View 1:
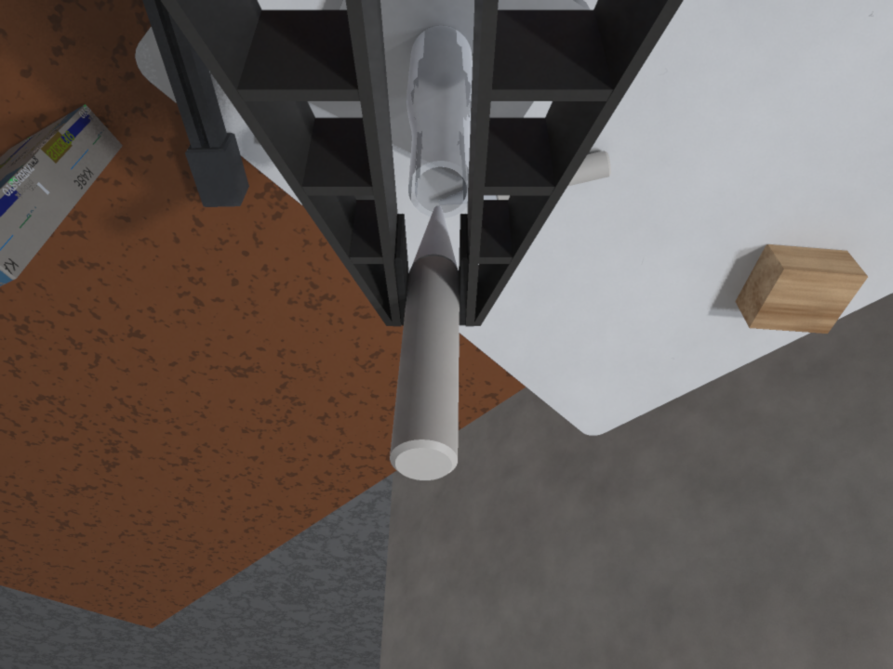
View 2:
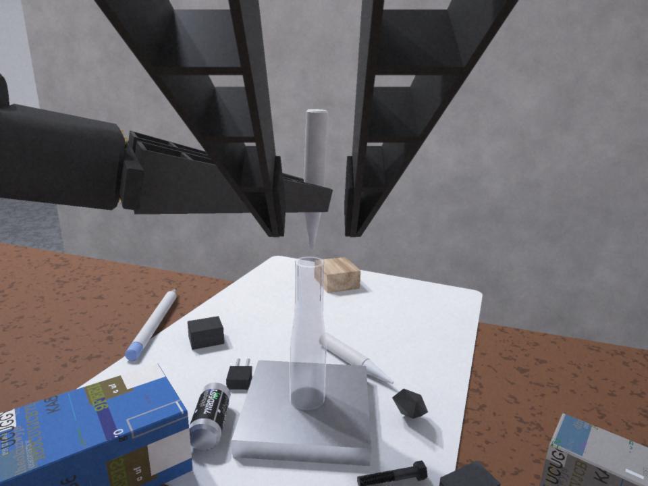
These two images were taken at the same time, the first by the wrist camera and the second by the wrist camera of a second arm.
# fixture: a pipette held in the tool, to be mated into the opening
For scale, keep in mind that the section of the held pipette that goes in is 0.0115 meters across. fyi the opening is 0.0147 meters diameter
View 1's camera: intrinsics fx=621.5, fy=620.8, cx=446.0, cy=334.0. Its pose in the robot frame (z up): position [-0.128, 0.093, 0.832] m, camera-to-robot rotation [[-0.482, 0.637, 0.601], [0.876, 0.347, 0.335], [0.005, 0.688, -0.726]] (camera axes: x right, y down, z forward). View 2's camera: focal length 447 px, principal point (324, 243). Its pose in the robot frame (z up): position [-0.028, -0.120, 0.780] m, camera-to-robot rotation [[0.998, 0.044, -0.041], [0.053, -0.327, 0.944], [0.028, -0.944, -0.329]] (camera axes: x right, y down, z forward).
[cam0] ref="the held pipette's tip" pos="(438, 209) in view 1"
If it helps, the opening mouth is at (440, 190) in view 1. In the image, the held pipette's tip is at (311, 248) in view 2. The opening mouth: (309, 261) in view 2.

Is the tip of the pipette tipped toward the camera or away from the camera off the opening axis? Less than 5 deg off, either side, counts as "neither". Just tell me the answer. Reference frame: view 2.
neither
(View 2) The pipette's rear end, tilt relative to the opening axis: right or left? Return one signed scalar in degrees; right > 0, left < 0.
1
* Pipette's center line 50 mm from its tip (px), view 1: (430, 339)
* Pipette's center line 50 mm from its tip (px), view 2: (314, 167)
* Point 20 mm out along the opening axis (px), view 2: (310, 231)
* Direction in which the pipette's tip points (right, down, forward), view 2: [-0.05, 0.94, 0.35]
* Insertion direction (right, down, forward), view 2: [-0.03, 0.94, 0.33]
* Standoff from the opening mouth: 8.9 mm
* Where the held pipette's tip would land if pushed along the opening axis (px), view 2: (311, 262)
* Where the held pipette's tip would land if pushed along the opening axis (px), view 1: (438, 192)
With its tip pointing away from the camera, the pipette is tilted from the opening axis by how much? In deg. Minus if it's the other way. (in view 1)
-1
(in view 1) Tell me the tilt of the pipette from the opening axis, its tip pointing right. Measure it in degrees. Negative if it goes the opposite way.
2
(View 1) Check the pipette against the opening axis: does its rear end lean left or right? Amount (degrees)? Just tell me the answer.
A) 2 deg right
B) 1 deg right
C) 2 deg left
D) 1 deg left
C
